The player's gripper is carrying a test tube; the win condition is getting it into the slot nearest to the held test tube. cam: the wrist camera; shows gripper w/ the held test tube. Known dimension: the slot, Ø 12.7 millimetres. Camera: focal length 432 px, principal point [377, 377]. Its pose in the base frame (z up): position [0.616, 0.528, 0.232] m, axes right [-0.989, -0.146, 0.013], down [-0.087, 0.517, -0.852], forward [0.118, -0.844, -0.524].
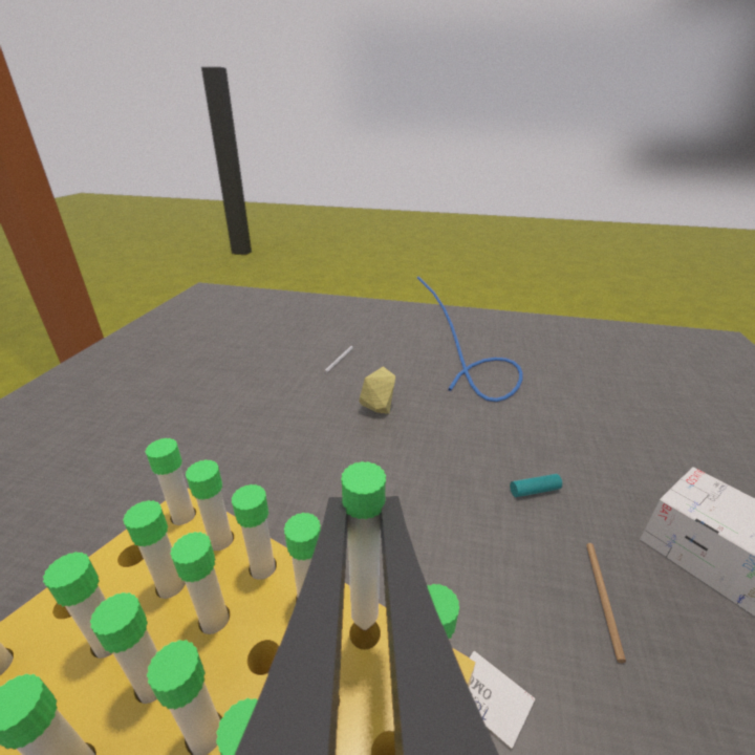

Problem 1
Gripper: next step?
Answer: Move the test tube 0.8 mm nearer to the camera. Then push it straight in.
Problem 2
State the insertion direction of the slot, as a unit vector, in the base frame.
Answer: [0.00, 0.00, -1.00]
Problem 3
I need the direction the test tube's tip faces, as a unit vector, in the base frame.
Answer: [0.00, 0.00, -1.00]
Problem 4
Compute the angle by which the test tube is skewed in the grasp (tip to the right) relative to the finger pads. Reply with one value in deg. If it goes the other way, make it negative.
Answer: 0
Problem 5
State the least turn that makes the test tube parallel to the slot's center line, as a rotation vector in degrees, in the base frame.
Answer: [0, 0, 0]
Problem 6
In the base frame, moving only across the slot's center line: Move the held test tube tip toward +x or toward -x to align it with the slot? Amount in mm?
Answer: 0.2 mm -x
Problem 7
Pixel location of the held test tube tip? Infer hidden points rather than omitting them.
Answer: [364, 626]
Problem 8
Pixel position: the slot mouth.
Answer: [365, 633]
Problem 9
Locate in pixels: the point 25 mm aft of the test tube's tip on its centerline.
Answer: [364, 589]
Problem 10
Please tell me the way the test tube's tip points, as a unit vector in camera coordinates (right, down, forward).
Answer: [-0.01, 0.85, 0.52]
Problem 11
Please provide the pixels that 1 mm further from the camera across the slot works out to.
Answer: 2.6
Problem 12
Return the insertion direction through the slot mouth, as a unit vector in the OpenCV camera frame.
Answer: [-0.01, 0.85, 0.52]
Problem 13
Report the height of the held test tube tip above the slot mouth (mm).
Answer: 3.3
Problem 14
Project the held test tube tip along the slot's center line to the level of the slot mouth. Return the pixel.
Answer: [364, 630]
